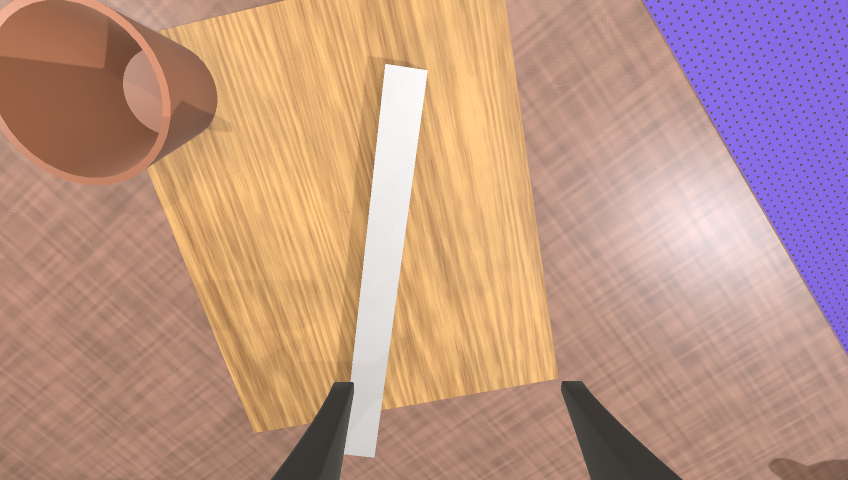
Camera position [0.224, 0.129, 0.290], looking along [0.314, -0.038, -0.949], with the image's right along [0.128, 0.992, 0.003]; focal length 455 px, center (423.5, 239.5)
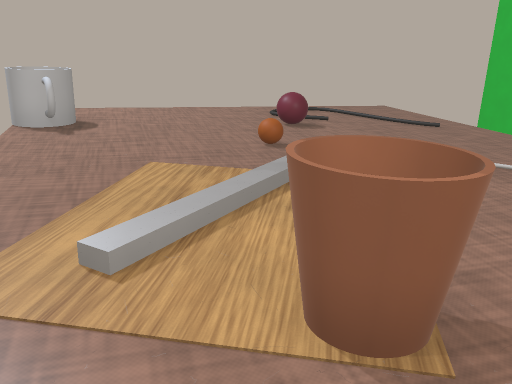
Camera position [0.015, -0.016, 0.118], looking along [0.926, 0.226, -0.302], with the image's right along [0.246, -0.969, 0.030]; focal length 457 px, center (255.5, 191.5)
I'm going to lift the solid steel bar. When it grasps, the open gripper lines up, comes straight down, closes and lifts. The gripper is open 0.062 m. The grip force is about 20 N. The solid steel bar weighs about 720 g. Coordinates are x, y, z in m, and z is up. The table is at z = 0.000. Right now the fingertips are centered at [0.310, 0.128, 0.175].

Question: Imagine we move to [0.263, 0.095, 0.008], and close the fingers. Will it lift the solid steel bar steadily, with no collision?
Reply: No.

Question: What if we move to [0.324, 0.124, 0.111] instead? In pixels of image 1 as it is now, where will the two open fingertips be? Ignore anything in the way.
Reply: [371, 325] and [510, 324]
